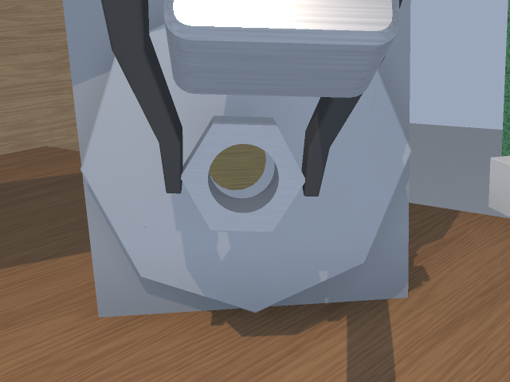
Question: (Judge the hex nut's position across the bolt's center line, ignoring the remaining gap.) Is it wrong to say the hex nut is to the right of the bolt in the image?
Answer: No
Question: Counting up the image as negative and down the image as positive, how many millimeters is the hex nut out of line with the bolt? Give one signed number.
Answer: +1 mm
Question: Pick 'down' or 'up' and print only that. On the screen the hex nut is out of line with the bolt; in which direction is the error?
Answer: down
